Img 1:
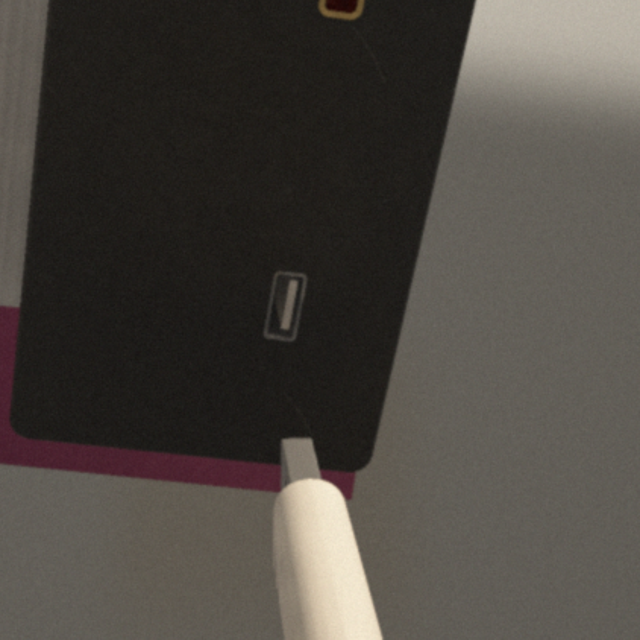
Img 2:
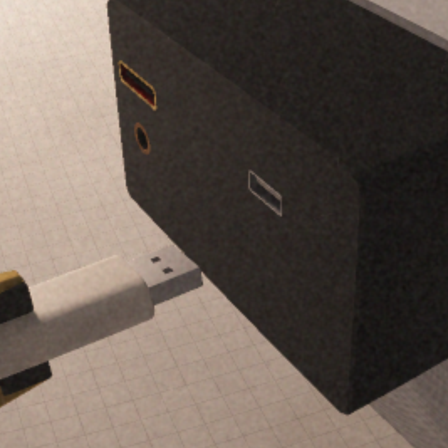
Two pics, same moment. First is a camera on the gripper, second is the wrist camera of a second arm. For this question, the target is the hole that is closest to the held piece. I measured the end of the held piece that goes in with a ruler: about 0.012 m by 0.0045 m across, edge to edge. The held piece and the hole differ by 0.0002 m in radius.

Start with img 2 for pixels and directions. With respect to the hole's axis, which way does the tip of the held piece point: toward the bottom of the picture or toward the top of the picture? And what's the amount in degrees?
0.3° down
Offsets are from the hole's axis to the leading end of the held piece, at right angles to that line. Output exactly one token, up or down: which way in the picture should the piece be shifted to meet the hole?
up
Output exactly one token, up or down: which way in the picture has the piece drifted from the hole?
down
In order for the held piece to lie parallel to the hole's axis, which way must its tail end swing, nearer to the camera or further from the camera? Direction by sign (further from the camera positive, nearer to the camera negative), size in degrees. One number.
-0.6
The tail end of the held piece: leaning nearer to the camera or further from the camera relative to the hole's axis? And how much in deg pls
0.6° further
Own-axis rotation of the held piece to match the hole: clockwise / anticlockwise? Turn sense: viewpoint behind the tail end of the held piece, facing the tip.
clockwise
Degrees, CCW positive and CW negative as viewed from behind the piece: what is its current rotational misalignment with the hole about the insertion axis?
9.2°
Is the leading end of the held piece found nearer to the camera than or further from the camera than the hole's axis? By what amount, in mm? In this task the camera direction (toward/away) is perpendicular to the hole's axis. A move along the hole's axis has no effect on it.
9.4 mm nearer
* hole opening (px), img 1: (285, 306)
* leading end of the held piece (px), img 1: (295, 472)
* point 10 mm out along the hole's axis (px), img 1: (293, 337)
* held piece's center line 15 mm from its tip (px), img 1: (311, 549)
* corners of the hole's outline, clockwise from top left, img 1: (277, 273), (304, 276), (292, 338), (266, 335)
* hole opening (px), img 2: (265, 192)
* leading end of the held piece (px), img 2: (188, 264)
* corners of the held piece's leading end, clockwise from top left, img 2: (172, 243), (200, 267), (204, 286), (176, 262)
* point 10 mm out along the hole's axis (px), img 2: (227, 207)
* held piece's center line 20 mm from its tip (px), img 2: (98, 299)
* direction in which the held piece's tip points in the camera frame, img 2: [0.85, -0.28, 0.44]
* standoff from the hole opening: 27.0 mm
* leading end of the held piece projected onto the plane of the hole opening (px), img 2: (297, 219)
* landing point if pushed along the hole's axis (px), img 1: (274, 367)
